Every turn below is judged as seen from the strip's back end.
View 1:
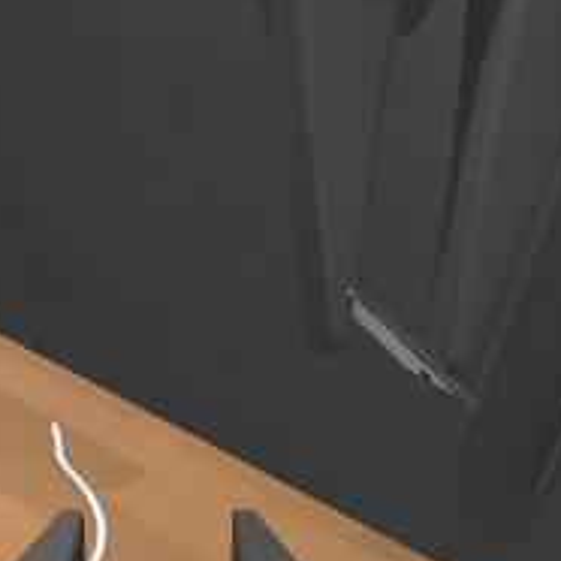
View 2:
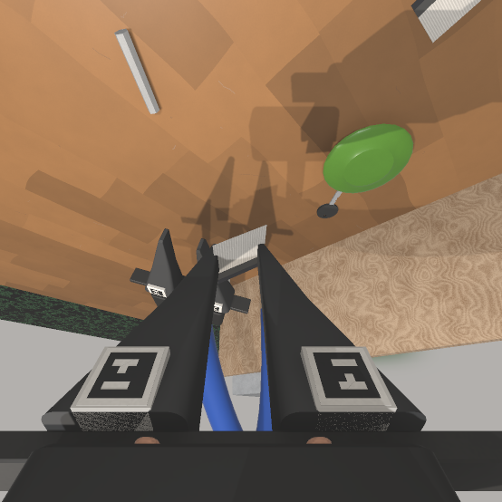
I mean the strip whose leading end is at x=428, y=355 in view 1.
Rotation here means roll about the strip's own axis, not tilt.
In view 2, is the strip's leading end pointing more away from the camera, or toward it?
Away

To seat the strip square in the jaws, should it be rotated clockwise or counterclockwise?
Clockwise
